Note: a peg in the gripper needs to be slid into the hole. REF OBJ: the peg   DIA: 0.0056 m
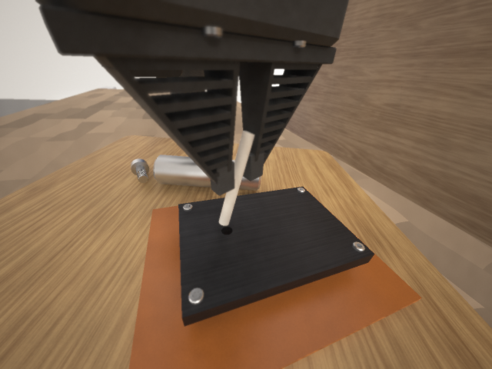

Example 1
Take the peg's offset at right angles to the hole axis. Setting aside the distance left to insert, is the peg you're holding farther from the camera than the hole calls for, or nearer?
Farther
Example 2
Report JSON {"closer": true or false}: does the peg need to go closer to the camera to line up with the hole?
{"closer": true}
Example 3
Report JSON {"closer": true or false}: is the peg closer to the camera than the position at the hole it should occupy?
{"closer": false}
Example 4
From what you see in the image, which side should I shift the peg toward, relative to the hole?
The right
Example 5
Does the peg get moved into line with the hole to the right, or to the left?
right
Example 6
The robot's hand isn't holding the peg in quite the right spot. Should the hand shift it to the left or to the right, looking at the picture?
It should shift it to the right.
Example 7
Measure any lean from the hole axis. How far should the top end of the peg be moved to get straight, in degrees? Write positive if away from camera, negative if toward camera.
-8°
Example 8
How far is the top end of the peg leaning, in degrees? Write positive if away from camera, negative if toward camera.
+8°
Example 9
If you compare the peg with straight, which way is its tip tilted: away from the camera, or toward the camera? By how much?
Toward the camera, 8 degrees
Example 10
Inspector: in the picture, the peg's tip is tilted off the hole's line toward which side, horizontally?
Left
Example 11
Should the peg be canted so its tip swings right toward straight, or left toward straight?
Right
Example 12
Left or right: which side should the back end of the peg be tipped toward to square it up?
Left
